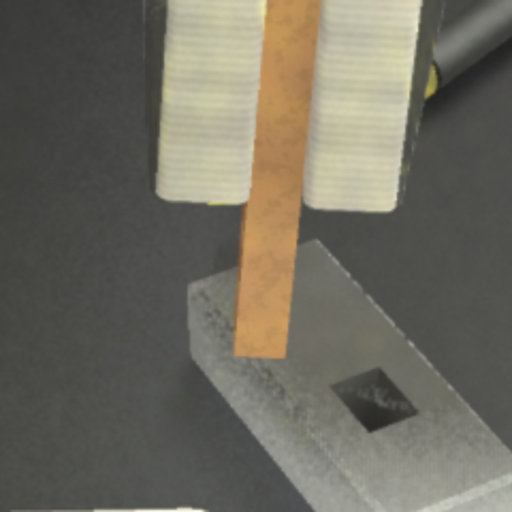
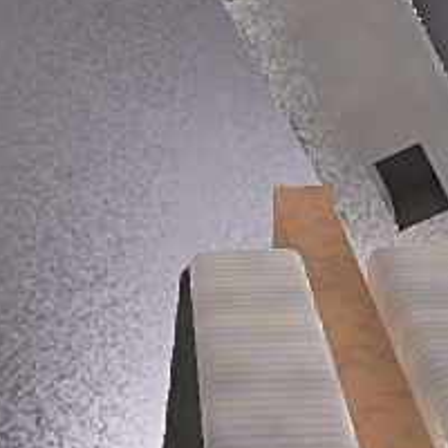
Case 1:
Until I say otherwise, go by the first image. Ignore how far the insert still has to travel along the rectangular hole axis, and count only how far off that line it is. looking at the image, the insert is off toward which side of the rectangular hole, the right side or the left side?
the left side

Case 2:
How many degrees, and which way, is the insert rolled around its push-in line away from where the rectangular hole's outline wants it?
28° clockwise.

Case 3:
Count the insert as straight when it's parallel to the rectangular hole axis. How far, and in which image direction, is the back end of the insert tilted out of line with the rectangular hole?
5° to the right

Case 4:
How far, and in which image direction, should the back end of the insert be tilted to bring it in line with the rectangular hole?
5° to the left

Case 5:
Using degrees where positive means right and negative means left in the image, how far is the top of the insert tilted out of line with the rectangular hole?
5°

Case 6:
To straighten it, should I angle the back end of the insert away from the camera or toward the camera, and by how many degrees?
Toward the camera, 4 degrees
